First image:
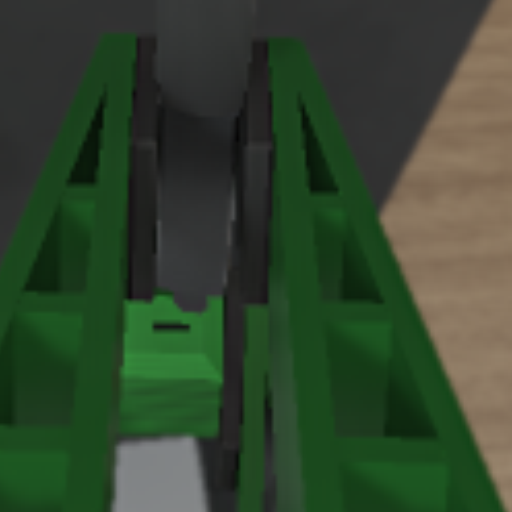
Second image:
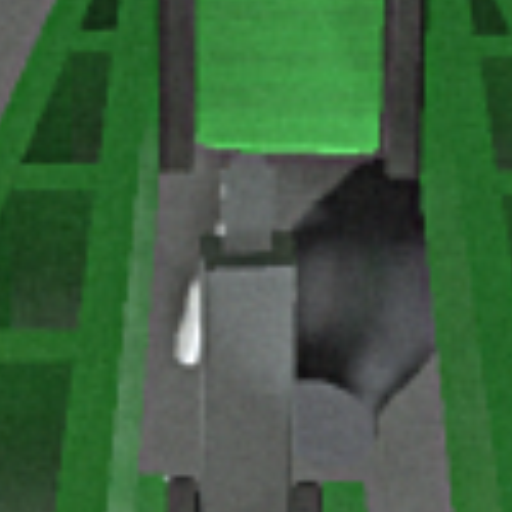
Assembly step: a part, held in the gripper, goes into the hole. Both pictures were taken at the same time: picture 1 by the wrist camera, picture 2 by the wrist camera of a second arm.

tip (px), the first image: (191, 310)
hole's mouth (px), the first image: (171, 326)
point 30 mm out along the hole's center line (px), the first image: (175, 198)
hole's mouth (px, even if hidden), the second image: (275, 125)
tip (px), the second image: (248, 151)
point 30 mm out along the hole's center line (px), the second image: (271, 446)
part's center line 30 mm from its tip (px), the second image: (245, 468)
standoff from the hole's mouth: 2.9 mm
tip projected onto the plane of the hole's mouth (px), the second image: (248, 119)
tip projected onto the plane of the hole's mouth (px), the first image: (190, 322)

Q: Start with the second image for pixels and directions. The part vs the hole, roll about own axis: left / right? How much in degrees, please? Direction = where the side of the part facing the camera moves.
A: Unclear from this view: somewhere between 7.0° left and 22.0° right. I'd look again from closer, or from another side.

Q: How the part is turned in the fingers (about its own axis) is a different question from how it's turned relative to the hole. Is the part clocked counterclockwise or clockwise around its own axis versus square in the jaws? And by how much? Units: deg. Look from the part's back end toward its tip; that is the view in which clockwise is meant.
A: Unclear from this view: probably between 27.0° clockwise and 2.0° counterclockwise. A closer look or another angle would help.
